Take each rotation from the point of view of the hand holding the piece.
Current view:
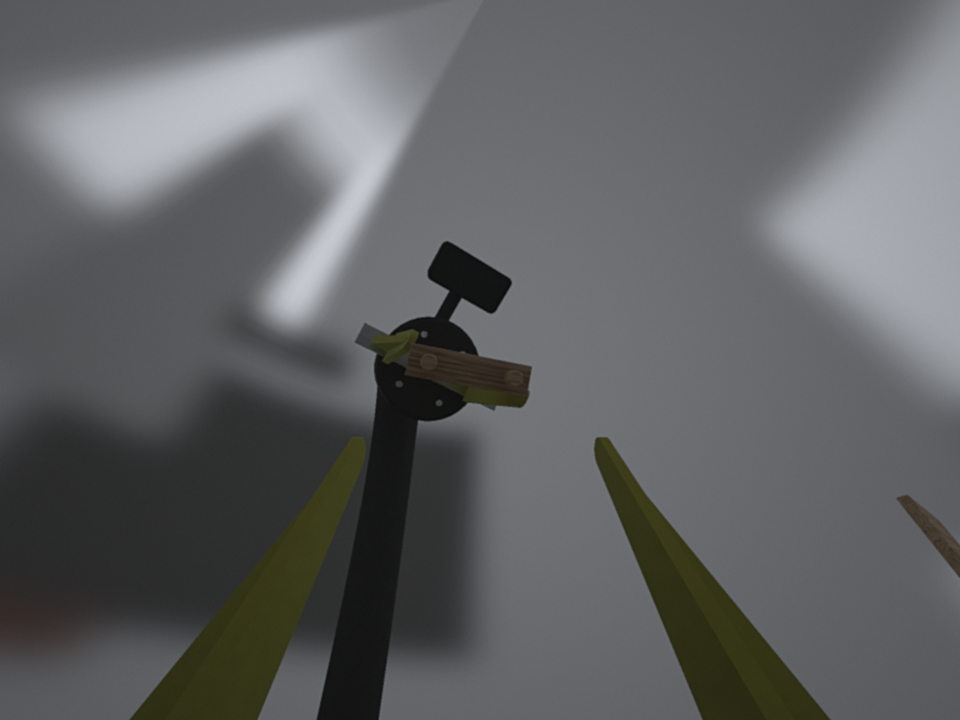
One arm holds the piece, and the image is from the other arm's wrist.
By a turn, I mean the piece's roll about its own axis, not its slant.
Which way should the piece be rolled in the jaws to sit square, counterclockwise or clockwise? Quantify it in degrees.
16° counterclockwise
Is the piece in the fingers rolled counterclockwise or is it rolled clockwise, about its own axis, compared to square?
Clockwise
